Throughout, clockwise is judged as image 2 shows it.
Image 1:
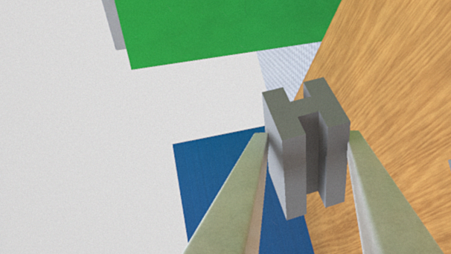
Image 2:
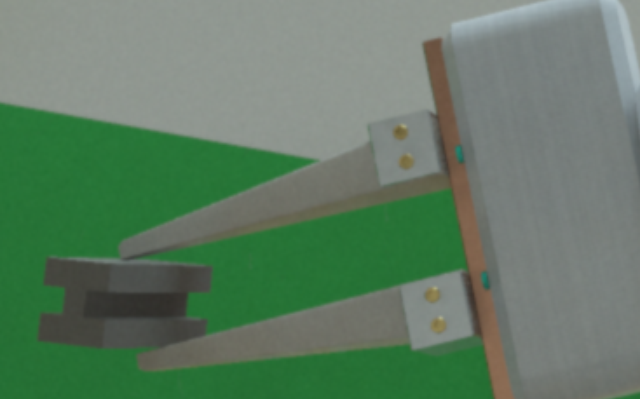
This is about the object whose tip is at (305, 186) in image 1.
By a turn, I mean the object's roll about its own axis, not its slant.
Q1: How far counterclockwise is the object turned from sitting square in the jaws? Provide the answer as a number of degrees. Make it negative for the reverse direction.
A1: -19

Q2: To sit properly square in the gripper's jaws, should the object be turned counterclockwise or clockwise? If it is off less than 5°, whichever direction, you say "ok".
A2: Counterclockwise
